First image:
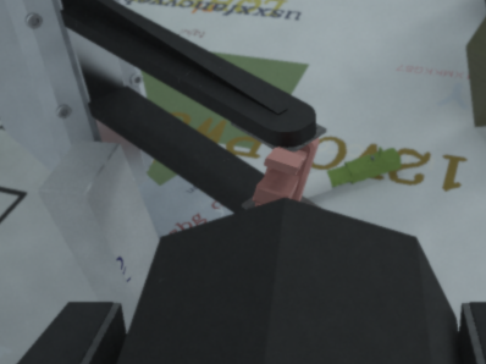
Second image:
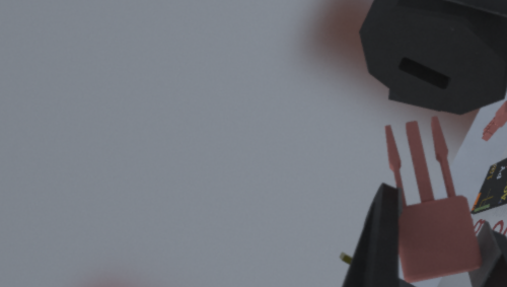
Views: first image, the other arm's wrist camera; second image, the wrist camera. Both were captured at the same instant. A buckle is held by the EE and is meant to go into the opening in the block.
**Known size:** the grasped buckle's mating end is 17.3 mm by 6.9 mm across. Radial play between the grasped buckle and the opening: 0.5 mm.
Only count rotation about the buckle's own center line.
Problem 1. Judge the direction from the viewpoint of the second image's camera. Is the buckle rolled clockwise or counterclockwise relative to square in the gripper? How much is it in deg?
18° counterclockwise
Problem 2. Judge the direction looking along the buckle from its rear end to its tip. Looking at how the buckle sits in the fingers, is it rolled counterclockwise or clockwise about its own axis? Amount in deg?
18° counterclockwise
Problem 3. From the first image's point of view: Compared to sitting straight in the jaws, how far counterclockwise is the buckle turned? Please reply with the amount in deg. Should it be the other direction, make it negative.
-18
